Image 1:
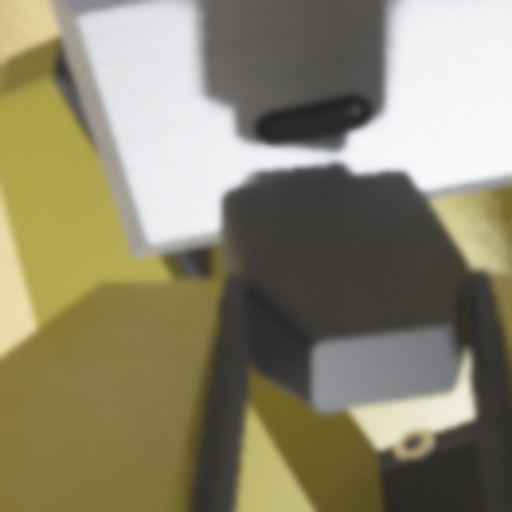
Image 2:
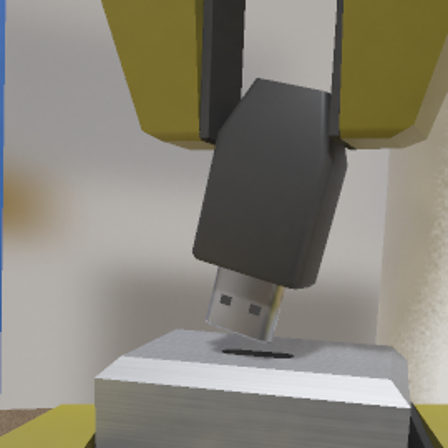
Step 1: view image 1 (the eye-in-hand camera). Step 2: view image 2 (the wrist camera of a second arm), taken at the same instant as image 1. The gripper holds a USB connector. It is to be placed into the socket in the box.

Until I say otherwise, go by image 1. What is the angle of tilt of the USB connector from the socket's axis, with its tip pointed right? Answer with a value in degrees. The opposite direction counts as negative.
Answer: -12
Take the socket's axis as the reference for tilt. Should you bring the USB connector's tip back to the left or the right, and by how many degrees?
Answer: The right, 12°
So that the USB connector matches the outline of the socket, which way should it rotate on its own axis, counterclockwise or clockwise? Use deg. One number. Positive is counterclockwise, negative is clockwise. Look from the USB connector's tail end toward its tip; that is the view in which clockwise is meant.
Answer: 11
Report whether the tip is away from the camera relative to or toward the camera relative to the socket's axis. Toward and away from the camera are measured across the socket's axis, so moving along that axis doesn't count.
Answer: away
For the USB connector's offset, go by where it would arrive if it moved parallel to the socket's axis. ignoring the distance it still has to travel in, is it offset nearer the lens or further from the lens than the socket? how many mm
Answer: further from the lens, 3.2 mm
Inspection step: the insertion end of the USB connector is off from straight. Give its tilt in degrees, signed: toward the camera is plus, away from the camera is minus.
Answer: -3°
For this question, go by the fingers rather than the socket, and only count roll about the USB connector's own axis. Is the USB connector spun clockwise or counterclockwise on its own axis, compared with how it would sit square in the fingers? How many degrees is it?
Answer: 0 degrees
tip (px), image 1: [297, 179]
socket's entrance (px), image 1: [313, 121]
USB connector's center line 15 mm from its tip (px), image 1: [342, 275]
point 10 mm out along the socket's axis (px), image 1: [311, 184]
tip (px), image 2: [238, 332]
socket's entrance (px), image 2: [257, 353]
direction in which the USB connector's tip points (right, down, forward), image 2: [-0.24, 0.93, 0.26]
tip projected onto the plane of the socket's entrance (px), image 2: [237, 357]
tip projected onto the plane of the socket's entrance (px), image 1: [298, 161]
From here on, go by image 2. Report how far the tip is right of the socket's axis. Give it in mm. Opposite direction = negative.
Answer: -2.3
